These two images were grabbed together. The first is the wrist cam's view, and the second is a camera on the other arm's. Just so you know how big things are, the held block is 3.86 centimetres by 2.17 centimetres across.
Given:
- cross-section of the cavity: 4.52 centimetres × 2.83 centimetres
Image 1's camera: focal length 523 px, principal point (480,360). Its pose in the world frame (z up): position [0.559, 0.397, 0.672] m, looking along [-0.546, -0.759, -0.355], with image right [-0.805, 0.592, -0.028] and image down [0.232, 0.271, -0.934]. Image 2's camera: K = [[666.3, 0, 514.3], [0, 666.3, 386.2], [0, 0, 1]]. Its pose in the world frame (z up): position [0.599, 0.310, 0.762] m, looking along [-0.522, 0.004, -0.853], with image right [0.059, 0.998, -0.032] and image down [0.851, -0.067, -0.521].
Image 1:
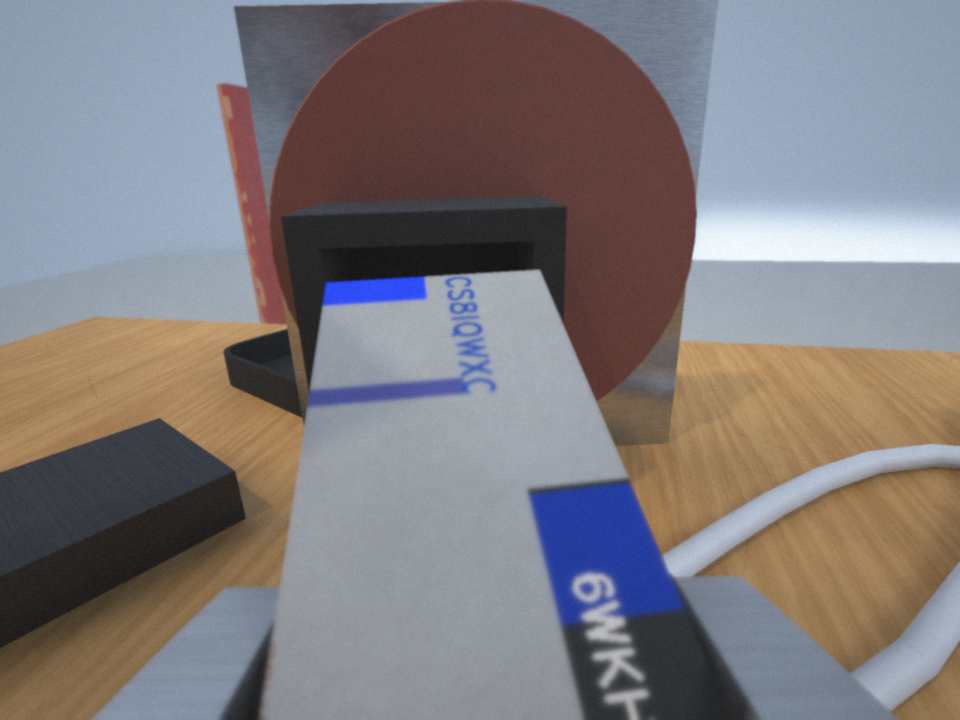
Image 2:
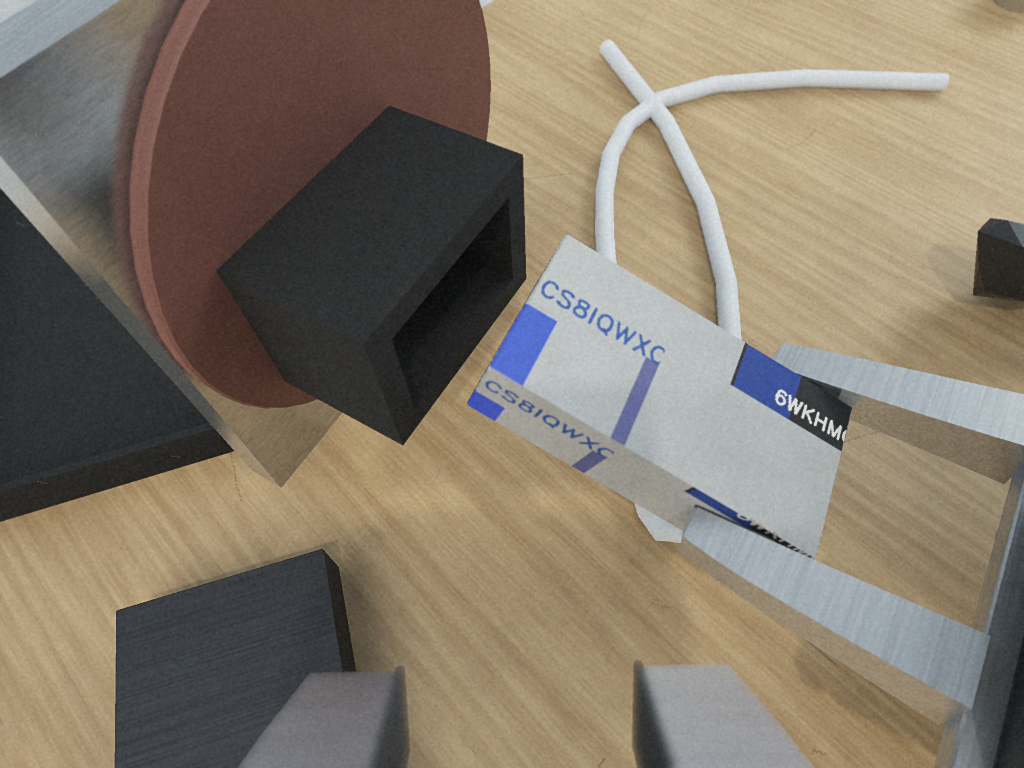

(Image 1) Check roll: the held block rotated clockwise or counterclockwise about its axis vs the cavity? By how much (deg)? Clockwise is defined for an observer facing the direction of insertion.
1 degree clockwise
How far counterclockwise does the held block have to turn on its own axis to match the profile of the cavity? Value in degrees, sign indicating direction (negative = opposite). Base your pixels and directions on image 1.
1
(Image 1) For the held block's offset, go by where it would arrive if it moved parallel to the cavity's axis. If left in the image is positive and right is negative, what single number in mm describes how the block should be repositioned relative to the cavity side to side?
+1.6 mm
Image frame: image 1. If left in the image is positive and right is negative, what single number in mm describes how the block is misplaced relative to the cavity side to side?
-1.6 mm
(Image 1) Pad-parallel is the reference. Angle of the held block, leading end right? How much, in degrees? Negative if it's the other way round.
-7
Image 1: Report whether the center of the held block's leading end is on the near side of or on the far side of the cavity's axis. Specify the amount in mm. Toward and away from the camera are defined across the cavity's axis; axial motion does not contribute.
1.4 mm to the near side
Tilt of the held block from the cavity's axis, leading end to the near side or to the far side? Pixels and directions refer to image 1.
near side
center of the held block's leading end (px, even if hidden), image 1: (437,322)
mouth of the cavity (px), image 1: (431,310)
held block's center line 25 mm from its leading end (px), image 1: (449,416)
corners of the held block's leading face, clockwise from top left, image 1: (329,283), (536,270), (528,355), (347,370)
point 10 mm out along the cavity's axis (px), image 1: (429,323)
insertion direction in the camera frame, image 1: [-0.04, -0.35, 0.93]
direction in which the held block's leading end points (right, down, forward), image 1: [-0.14, -0.65, 0.75]
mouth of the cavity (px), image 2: (461,304)
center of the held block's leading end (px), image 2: (515,319)
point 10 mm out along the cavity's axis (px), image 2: (498,321)
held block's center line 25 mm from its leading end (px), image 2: (610,376)
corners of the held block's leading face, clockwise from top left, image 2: (564,236), (489,365), (467,402), (535,283)
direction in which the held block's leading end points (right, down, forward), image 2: [-0.86, -0.51, -0.06]
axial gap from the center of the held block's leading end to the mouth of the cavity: 13.5 mm
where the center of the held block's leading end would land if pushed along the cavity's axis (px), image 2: (464,296)
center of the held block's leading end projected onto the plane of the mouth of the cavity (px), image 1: (439,305)
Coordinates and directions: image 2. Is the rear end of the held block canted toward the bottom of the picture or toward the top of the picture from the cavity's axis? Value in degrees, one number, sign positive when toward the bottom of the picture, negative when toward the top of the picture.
6
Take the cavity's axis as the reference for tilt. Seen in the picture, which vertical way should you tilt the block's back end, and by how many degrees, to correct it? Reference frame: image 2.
Up, 6°
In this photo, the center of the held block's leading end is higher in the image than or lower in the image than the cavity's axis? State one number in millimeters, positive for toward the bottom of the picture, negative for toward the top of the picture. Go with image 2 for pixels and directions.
-2.1
